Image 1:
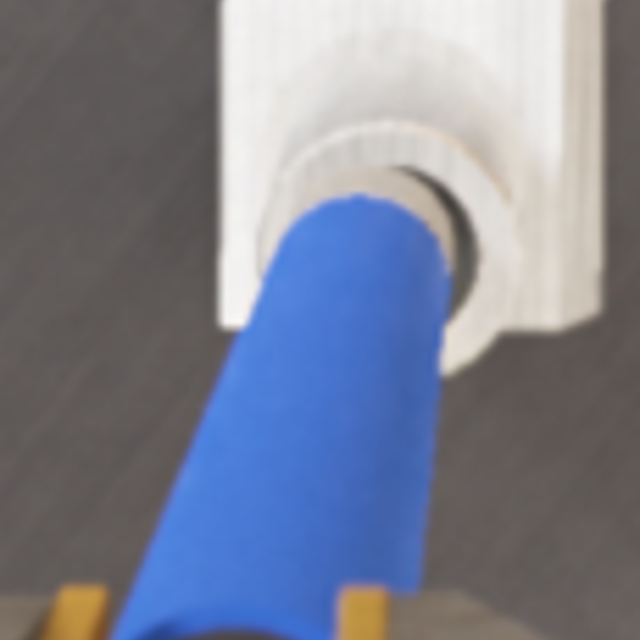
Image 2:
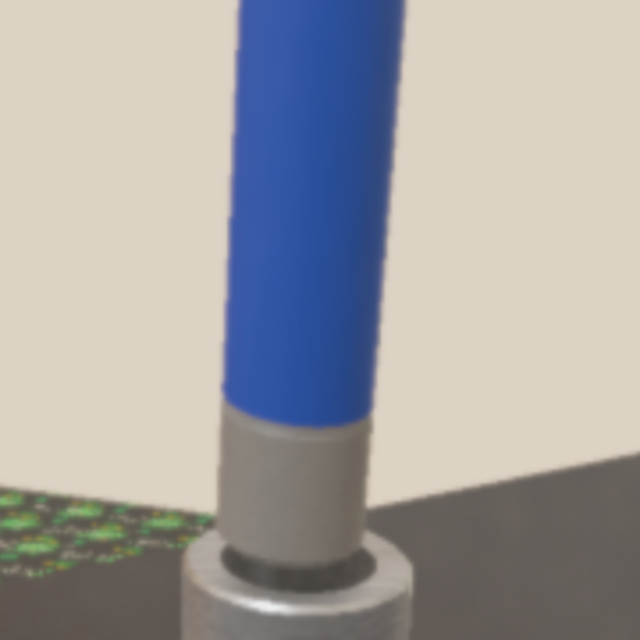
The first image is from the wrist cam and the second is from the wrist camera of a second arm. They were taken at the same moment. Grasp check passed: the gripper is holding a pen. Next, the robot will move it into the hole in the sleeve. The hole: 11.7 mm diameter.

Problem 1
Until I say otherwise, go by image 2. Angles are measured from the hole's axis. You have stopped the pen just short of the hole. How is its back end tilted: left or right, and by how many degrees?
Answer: Right, 2°
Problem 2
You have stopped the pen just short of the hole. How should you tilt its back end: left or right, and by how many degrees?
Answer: Left, 2°
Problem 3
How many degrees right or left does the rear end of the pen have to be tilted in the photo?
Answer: 2° left.
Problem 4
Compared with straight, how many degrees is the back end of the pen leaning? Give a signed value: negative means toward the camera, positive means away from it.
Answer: -2°
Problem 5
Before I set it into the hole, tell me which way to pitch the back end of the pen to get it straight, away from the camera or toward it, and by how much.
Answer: Away from the camera by 2°
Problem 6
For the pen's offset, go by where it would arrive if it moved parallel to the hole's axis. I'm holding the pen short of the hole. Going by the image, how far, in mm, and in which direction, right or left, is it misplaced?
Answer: 0.8 mm, left
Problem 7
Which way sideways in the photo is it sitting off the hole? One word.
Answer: left
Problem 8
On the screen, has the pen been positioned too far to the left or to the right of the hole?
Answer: It has been positioned too far to the left.
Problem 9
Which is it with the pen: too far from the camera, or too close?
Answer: Too close to the camera, 1.3 mm.
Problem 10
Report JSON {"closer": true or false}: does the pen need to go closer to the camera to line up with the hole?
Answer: {"closer": false}
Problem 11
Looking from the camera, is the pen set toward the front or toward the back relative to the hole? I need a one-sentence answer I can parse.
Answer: It is set toward the front.
